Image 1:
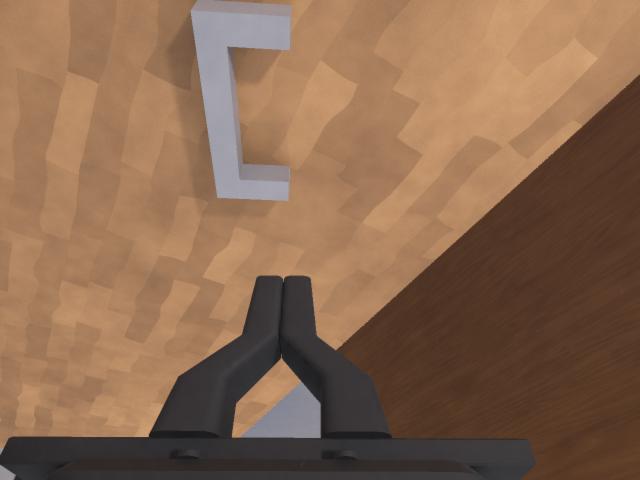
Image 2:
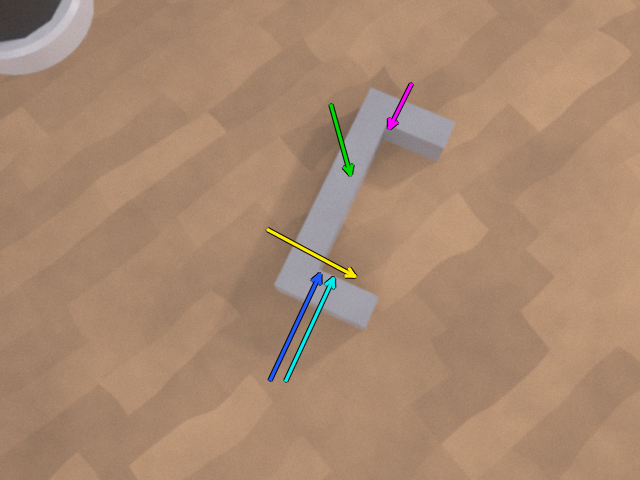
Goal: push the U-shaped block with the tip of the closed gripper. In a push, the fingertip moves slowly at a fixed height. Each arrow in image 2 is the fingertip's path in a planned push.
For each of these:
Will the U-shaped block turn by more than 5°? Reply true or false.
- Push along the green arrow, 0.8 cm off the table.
true
